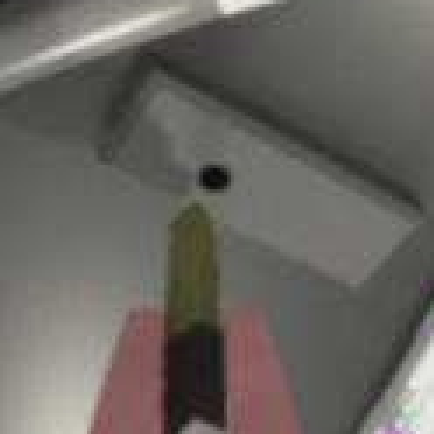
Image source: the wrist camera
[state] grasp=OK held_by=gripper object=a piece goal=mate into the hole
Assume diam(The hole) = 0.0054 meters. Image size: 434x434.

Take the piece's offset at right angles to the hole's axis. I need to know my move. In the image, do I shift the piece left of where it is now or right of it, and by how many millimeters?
Right of it, 3 mm
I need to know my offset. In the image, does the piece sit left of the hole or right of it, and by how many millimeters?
Left of it, 3 mm
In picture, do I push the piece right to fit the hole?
Yes
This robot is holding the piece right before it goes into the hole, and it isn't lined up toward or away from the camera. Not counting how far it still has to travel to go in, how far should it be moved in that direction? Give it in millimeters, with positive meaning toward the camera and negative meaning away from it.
+3 mm
